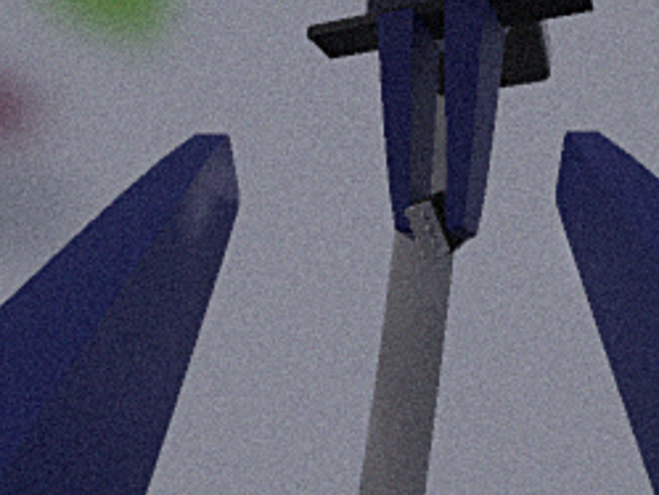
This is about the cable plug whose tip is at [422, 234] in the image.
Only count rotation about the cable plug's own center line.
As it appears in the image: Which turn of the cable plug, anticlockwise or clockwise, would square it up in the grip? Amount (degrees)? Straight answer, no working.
16 degrees clockwise
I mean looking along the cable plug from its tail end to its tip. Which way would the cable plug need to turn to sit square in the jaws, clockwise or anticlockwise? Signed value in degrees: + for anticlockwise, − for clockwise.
16
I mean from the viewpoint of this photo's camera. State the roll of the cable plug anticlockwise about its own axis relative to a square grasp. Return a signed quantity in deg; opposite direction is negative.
16
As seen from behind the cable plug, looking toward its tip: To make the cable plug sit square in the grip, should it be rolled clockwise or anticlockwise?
Anticlockwise
